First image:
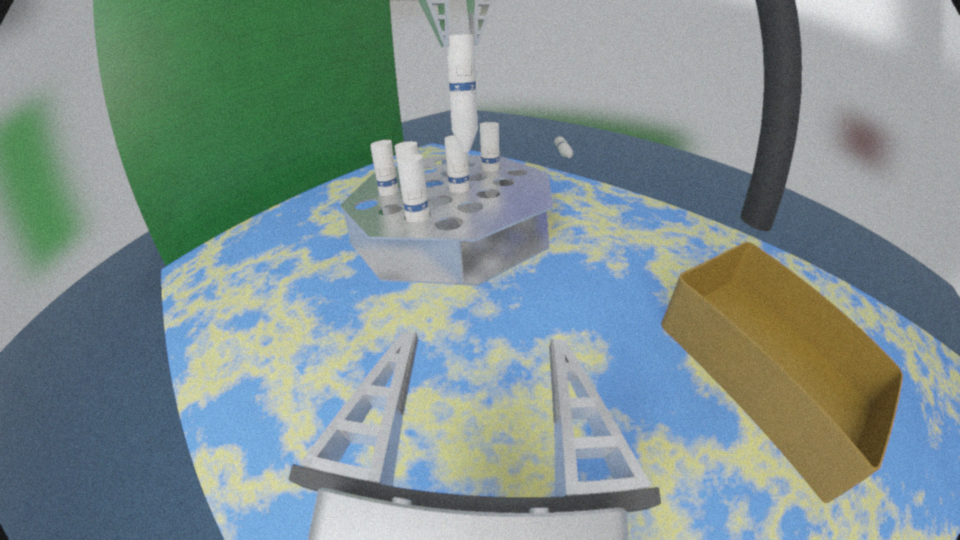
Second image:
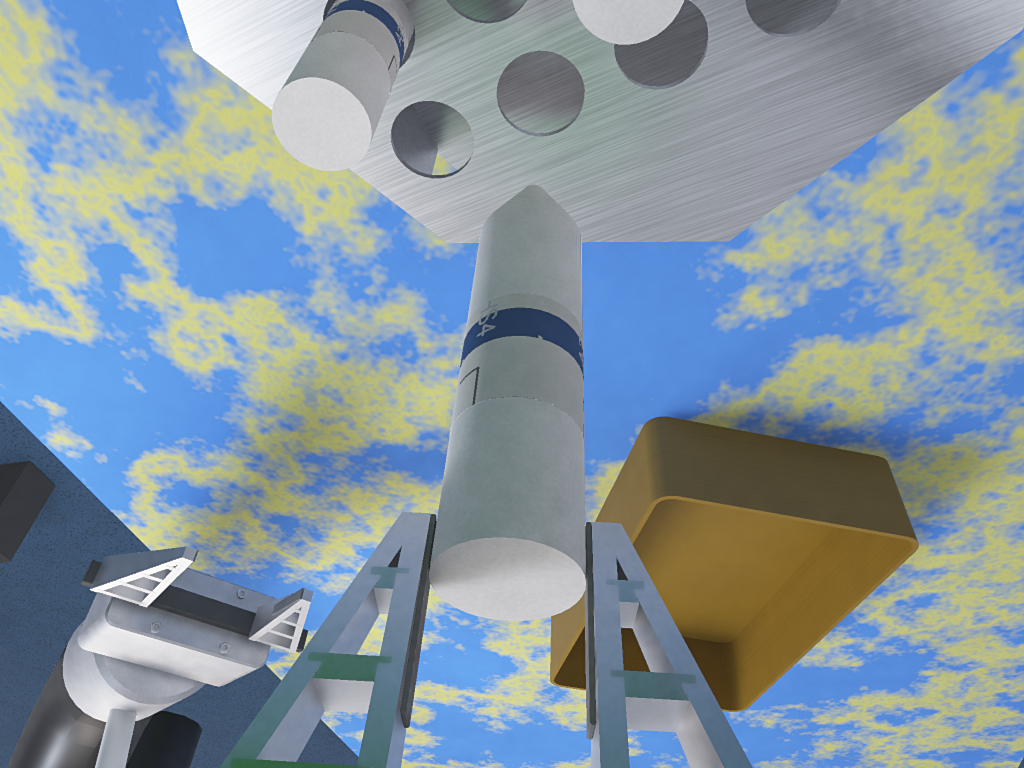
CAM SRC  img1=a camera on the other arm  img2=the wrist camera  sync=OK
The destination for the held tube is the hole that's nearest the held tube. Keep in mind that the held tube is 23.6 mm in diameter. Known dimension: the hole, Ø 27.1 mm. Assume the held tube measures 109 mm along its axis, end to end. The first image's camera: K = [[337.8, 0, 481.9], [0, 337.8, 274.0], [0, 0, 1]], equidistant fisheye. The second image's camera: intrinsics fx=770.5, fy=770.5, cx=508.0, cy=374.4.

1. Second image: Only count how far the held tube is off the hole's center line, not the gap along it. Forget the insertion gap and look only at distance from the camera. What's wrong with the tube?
Too close to the camera.
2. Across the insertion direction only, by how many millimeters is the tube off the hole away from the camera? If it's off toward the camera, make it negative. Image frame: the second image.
-1 mm
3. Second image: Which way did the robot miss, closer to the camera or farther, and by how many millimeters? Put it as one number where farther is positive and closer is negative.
-1 mm
